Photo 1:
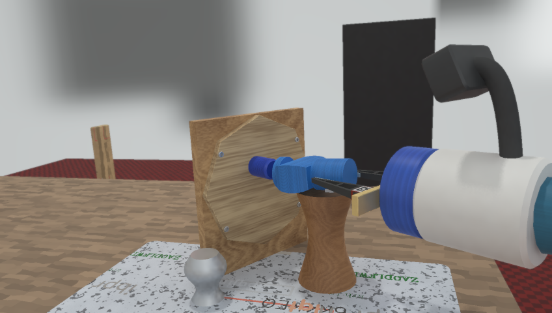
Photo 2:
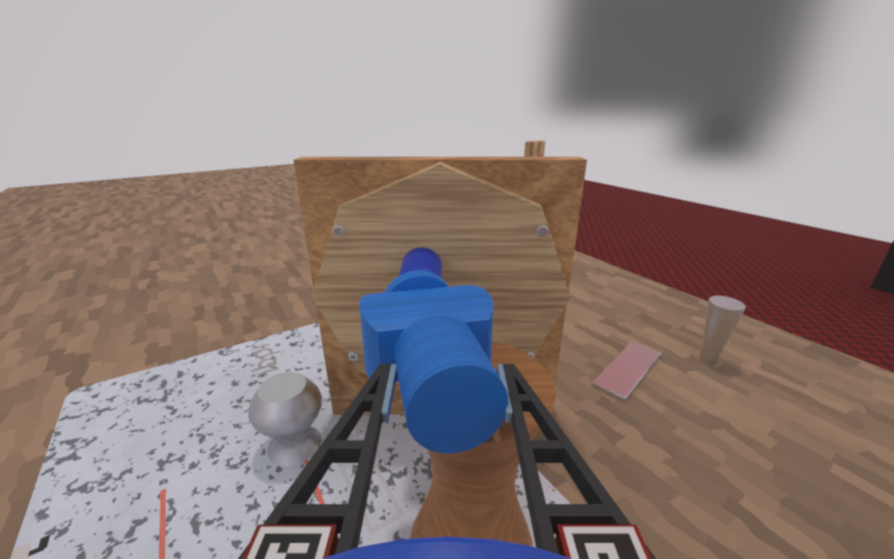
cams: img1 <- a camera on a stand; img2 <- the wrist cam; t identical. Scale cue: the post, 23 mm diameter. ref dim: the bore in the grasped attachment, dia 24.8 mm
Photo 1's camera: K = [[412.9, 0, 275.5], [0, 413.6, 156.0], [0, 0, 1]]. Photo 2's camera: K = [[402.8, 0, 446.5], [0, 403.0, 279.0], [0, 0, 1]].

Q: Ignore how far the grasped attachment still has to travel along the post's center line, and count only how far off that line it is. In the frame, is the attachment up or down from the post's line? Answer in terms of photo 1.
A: It's down from the line in the frame.
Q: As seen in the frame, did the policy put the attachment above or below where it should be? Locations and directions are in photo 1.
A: Below
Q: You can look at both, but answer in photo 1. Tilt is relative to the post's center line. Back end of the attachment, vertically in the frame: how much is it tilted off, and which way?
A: 8.6°, up
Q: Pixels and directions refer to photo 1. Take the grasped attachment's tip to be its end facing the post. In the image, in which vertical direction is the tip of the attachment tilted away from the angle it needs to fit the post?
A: Down
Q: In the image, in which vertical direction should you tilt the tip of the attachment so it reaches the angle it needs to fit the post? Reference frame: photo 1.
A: Up
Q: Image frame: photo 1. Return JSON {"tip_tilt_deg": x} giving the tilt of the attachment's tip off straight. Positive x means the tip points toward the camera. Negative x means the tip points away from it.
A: {"tip_tilt_deg": 10.4}
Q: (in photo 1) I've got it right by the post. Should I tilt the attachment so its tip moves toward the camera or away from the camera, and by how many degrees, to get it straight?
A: Tip away from the camera, 10.4°
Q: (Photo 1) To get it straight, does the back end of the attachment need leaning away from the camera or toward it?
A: Toward the camera
